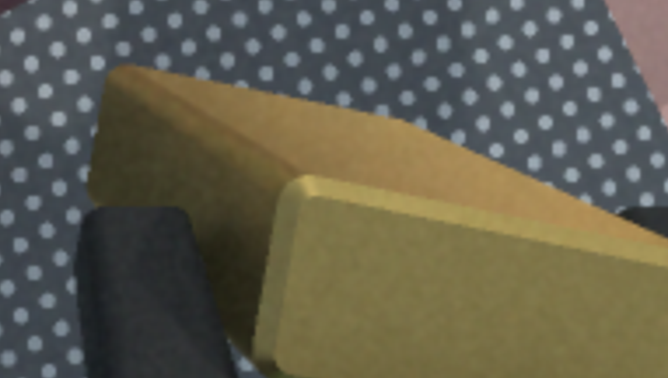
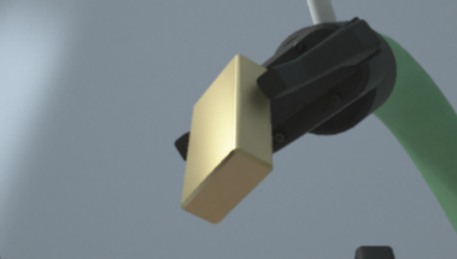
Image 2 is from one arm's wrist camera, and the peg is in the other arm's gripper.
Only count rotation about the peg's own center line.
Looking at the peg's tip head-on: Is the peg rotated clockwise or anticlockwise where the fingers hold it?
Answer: Anticlockwise

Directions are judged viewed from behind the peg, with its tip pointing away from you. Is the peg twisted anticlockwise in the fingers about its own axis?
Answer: No
